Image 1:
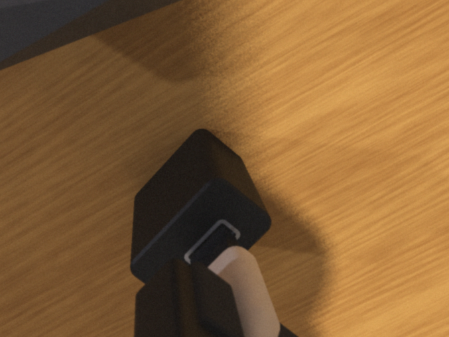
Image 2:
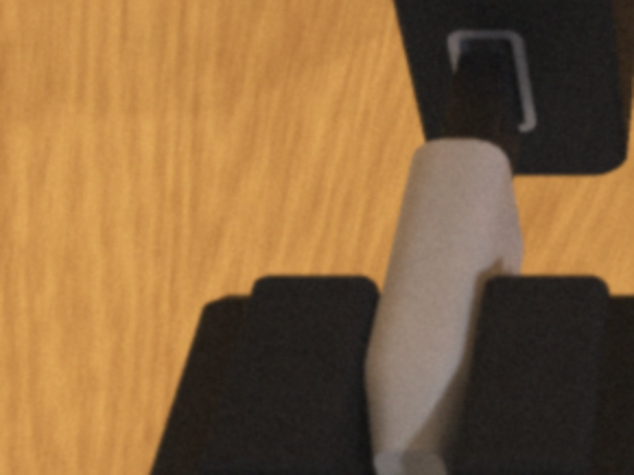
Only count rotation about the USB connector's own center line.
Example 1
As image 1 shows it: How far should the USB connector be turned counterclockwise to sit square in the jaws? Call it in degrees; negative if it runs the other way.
0
